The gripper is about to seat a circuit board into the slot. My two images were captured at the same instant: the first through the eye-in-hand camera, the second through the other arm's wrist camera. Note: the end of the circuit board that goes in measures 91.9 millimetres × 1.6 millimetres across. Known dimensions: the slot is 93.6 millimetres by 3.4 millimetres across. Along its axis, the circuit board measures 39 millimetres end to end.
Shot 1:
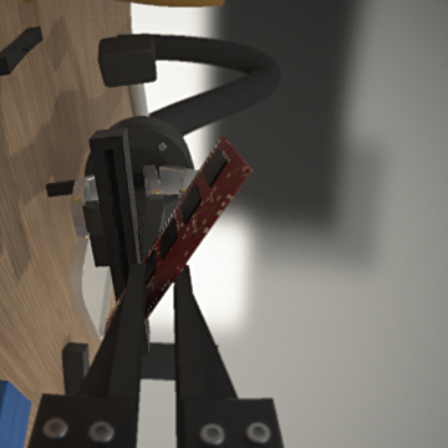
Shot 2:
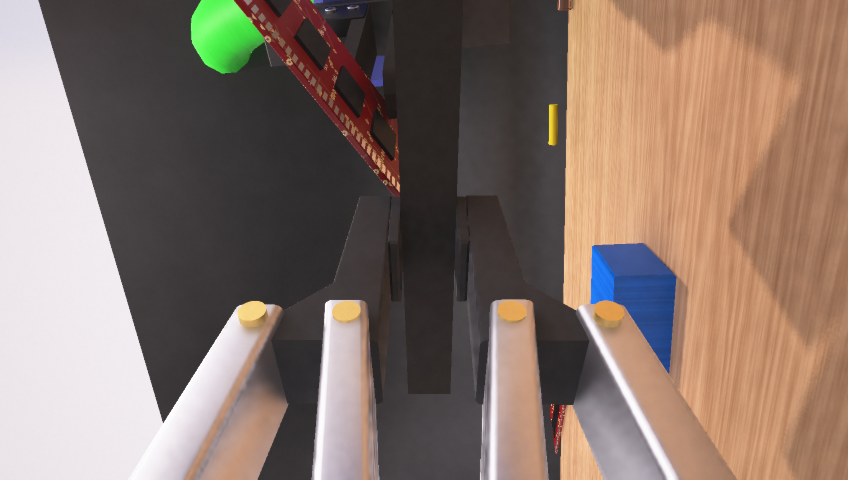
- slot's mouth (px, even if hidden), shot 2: (426, 196)
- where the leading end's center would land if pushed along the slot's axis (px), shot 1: (157, 238)
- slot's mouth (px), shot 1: (124, 263)
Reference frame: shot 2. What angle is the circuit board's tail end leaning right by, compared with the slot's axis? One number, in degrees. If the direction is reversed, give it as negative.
-0.6
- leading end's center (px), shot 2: (365, 156)
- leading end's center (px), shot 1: (157, 239)
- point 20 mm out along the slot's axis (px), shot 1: (119, 293)
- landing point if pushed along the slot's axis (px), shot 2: (364, 157)
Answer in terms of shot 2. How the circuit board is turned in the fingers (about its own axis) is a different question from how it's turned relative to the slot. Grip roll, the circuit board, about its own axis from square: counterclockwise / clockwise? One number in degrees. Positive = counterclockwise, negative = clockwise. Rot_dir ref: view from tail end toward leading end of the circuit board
-28.4
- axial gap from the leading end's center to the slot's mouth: 0.0007 m
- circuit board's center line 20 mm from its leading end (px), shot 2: (371, 119)
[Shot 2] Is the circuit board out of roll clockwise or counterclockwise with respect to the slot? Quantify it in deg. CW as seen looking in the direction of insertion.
33.1° clockwise
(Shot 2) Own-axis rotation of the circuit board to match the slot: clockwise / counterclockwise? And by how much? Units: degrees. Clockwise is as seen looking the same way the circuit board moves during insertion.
33.1° counterclockwise
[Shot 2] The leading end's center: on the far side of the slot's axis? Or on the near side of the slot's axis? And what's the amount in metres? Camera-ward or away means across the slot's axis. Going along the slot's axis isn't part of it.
0.0089 m to the near side
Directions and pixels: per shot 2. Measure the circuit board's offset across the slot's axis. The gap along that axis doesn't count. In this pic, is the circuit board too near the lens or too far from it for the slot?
Too near
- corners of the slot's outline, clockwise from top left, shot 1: (103, 152), (113, 150), (140, 345), (133, 345)
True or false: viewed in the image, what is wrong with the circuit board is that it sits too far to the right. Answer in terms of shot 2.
False
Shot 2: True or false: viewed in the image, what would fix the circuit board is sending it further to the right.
True
